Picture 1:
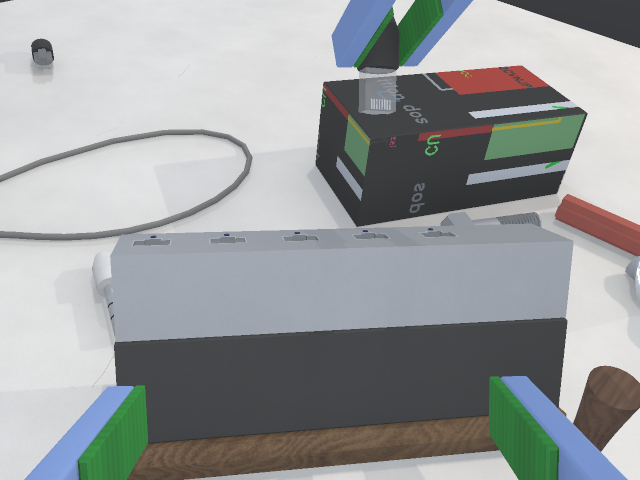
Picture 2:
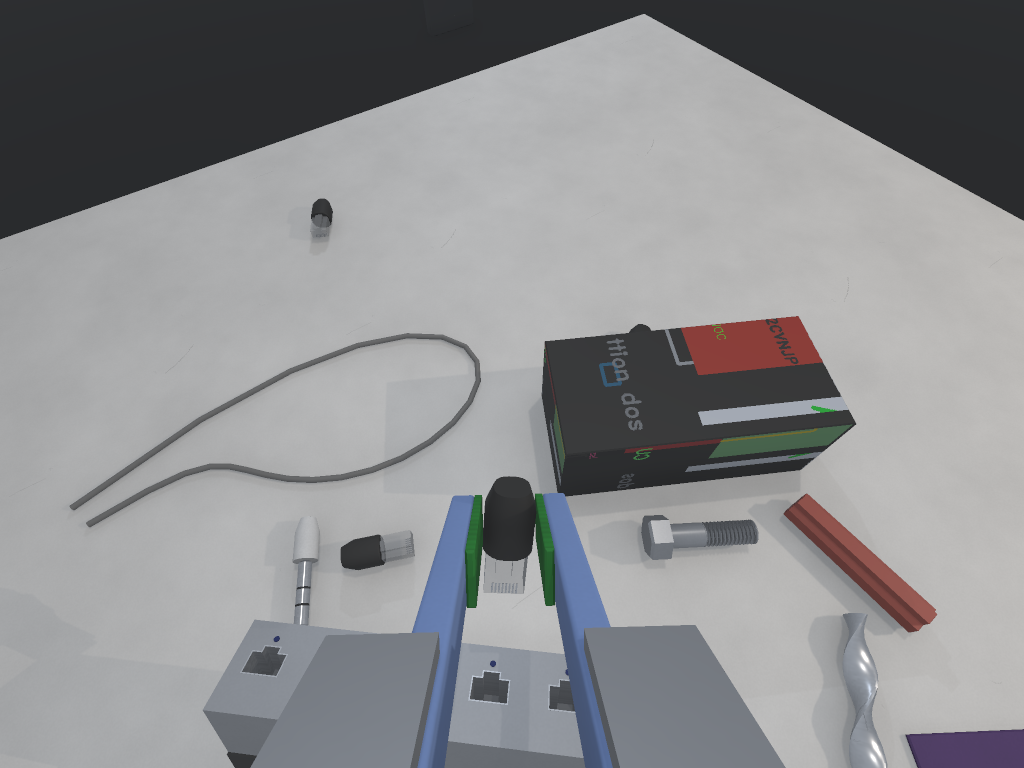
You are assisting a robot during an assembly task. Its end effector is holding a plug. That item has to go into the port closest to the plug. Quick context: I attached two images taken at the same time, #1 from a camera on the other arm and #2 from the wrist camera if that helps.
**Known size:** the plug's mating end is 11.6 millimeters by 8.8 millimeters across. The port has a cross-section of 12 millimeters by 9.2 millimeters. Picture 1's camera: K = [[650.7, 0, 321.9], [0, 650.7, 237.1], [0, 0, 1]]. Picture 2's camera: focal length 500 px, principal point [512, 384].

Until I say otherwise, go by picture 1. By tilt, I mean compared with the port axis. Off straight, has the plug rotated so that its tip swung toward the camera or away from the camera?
Toward the camera
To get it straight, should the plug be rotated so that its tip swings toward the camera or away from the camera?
Away from the camera
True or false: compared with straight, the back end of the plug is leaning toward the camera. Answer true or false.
false
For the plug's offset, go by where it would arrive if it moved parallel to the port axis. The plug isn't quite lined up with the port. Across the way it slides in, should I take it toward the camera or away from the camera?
toward
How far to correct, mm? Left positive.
0.8 mm
